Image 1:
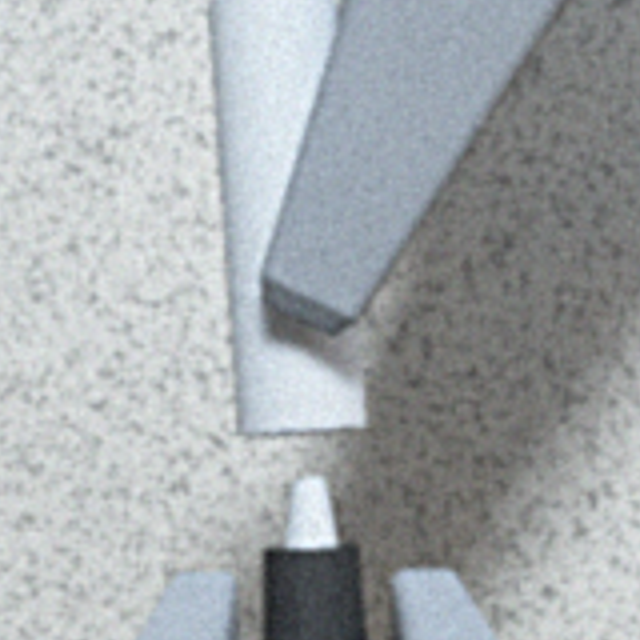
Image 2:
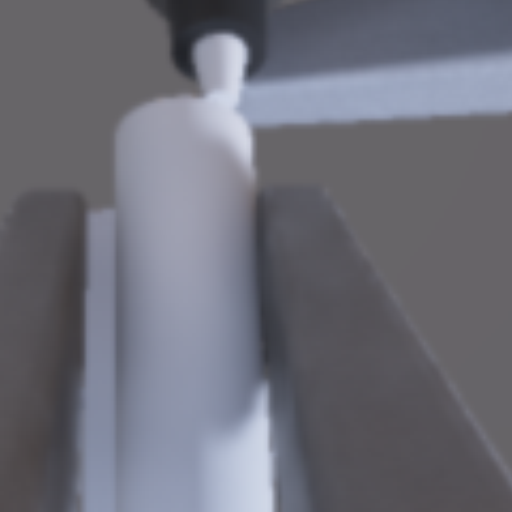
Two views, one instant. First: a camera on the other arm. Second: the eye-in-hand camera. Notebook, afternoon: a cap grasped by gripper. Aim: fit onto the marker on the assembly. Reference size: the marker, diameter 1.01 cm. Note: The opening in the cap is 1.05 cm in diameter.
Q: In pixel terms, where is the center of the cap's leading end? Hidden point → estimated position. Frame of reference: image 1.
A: x=301, y=434
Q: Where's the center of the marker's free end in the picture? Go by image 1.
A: x=308, y=479
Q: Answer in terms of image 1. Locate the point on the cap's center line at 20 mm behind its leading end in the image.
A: x=287, y=227
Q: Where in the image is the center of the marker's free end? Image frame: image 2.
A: x=221, y=102
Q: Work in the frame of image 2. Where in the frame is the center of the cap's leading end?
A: x=182, y=138
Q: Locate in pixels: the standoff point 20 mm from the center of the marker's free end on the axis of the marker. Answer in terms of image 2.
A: x=230, y=274
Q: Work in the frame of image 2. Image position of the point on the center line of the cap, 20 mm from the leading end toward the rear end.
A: x=187, y=322
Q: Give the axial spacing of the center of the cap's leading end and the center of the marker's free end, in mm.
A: 4.3
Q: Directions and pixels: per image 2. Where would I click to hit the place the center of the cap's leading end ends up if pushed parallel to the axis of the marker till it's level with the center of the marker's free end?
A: x=181, y=103
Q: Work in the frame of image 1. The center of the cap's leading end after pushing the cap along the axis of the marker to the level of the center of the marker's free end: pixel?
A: x=303, y=479
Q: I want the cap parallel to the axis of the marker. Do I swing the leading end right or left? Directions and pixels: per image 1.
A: Left
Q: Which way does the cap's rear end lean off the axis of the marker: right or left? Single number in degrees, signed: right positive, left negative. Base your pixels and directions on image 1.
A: -2
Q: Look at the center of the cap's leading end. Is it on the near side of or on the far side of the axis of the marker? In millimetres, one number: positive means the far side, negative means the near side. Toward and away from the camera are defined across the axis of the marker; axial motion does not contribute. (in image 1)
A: 3.7
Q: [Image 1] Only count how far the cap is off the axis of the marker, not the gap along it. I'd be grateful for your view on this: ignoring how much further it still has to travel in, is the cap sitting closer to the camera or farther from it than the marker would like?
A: farther
